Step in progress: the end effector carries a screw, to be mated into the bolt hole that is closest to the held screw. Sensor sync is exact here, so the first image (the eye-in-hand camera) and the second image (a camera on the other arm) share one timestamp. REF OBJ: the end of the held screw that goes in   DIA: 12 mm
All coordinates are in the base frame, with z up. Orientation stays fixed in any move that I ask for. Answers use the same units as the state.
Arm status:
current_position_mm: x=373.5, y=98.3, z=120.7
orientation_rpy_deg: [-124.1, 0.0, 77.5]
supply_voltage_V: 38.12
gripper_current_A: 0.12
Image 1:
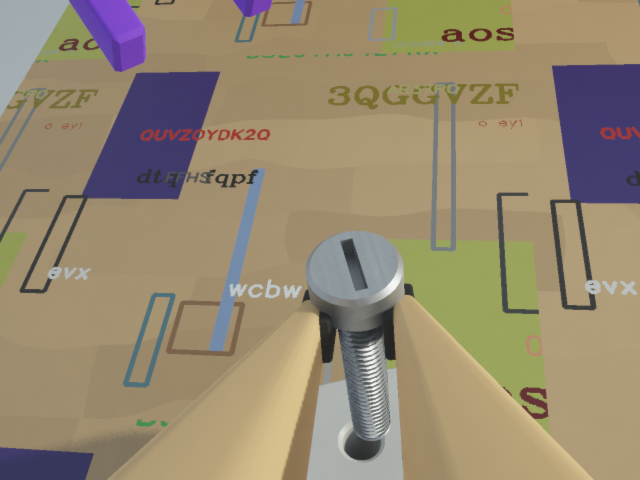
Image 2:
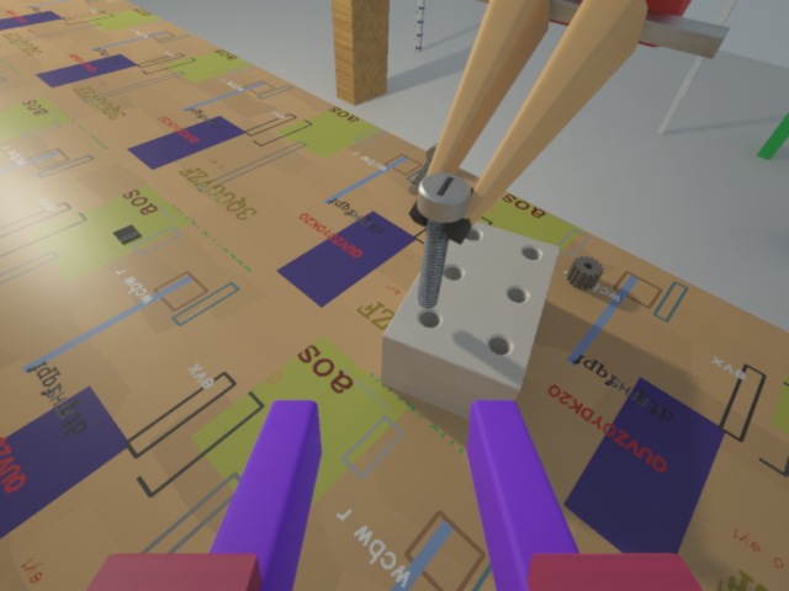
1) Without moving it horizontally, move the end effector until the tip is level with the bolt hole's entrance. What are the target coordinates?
x=373.5, y=98.3, z=109.0
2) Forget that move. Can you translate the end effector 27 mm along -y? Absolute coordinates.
x=373.5, y=71.3, z=120.7
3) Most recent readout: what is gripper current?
0.12 A
